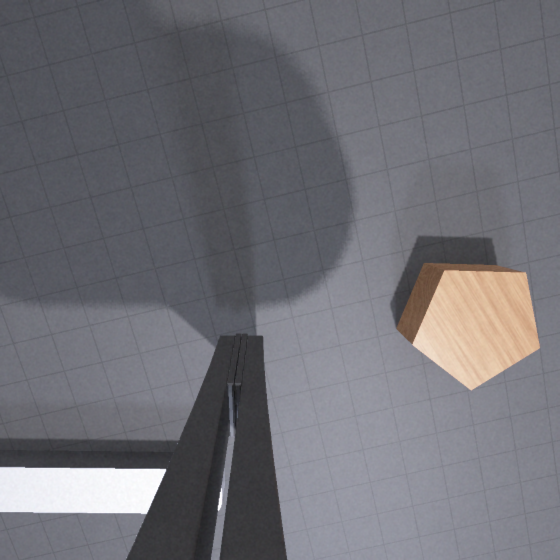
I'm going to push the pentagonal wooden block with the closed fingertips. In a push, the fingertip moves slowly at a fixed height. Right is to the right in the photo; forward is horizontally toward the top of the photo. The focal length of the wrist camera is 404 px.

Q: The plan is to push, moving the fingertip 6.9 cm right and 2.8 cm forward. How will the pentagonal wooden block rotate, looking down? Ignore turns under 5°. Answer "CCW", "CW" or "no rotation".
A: CW

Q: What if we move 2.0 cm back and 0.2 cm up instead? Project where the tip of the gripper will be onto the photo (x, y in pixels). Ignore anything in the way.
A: (242, 417)
